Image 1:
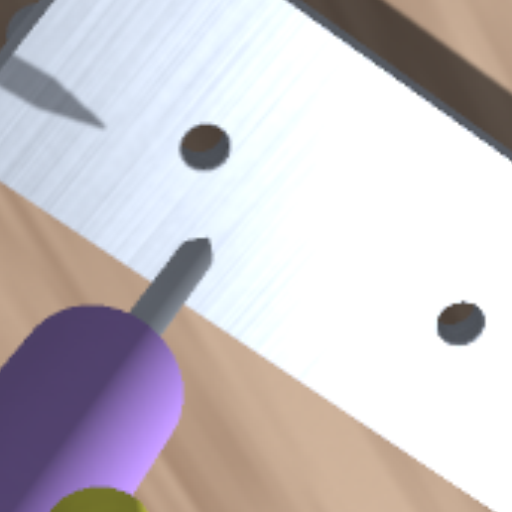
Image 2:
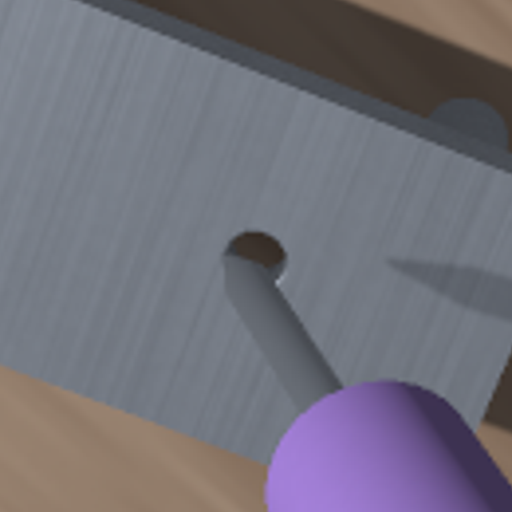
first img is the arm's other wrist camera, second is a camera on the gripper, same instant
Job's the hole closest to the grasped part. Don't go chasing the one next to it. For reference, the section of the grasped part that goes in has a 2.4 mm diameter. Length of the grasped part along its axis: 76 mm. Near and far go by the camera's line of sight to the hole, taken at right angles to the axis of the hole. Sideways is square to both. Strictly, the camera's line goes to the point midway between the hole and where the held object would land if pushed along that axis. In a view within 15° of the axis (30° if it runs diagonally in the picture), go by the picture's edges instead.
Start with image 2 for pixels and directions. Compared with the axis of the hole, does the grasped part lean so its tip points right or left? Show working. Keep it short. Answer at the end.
Tip at (230, 257)
20 mm back along its center line: (330, 414)
If it were straight, that would be at (176, 415)
The difference has a component of 145.9 px right
At about 21.73 px/mm, that's 145.9 / 21.73 = 6.7 mm
Its back end leans asin(6.7 / 20) = 20° that way, so its tip points left
So: Left

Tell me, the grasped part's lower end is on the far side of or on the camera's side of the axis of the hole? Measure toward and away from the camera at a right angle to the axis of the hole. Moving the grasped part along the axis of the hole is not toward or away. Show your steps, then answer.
Image 2: tip at (230, 257), hole at (255, 260)
Image 1: tip at (207, 239), hole at (205, 147)
Let g be the gap along the axis, d the offset away from image 2's camera, and s the offset to the right in image 2
s ≈ -1.3 mm
In image 2 it looks 0.2 mm out along the axis: 0.39 g + 0.92 d + 0.01 s = 0.2
In image 1 it looks 5.9 mm out along the axis: 0.4 g - 0.58 d - 0.71 s = 5.9
Solving: g = 7.9 mm, d = -3.1 mm
So: Camera's side

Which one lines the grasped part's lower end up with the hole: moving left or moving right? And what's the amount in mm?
1.3 mm right
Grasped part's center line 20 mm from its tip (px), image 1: (131, 342)
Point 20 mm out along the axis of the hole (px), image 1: (241, 274)
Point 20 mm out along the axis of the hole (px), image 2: (207, 411)
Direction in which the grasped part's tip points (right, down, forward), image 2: [-0.35, -0.45, 0.82]
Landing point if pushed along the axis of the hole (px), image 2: (248, 203)
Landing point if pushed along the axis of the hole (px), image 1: (194, 191)

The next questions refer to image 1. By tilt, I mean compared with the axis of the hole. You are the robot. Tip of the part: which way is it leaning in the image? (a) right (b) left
a

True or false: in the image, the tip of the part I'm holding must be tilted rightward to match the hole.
False
